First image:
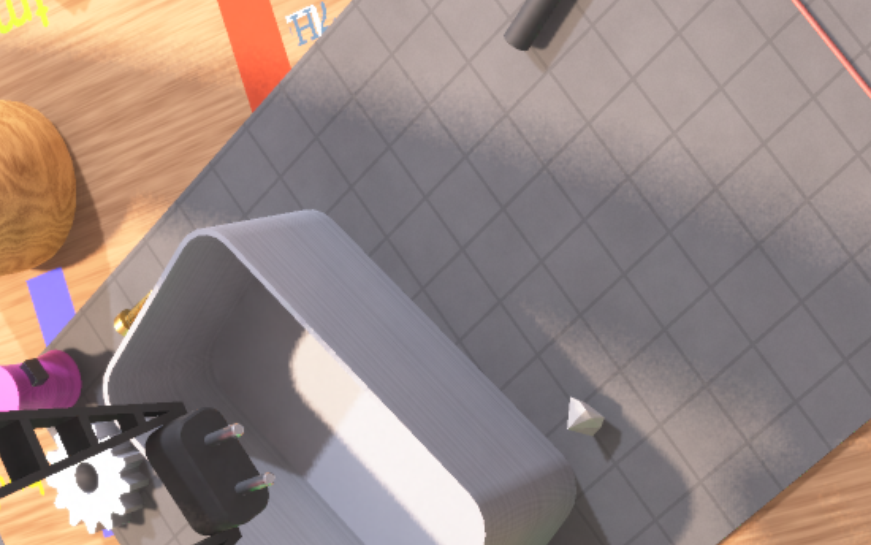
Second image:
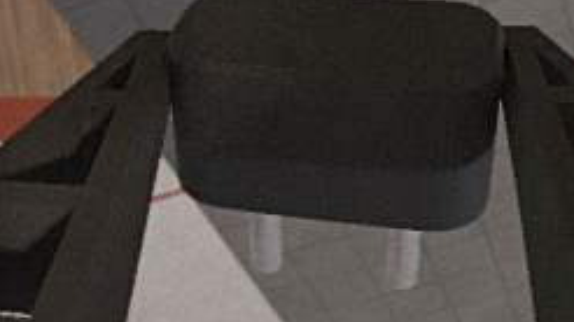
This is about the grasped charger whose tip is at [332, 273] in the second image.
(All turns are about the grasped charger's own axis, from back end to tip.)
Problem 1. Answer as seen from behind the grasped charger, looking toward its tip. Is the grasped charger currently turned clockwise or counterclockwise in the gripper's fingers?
clockwise
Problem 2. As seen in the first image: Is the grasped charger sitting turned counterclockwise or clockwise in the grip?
counterclockwise
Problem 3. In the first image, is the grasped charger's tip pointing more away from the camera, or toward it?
toward
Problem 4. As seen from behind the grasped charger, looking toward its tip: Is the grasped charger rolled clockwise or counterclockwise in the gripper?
clockwise
